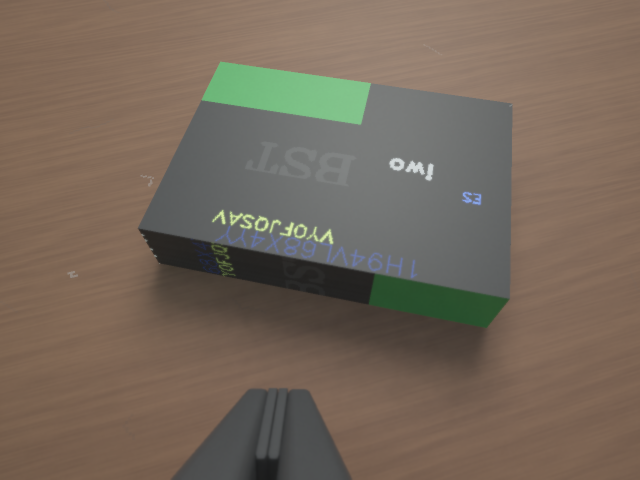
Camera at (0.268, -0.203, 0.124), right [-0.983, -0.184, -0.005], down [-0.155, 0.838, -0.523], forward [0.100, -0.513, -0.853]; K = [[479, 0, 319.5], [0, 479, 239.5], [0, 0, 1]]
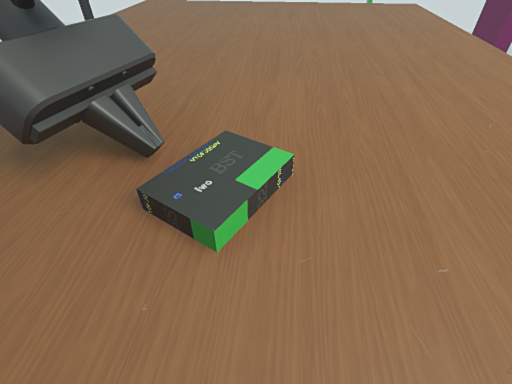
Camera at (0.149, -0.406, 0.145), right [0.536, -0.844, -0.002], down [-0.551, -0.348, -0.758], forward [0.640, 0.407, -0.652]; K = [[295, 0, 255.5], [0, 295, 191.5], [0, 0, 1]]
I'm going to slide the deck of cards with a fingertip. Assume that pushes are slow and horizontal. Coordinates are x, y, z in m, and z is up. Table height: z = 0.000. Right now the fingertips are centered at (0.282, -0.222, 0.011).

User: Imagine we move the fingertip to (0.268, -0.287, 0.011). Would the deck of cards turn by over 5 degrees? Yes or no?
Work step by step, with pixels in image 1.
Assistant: The push goes from (279, 419) to (376, 199).
In image 1, it goes mostly up.
The center of mass is at (340, 181).
The push's line passes right of the center of mass.
Pushing up, right of the center of mass, turns it counterclockwise.
Answer: Yes
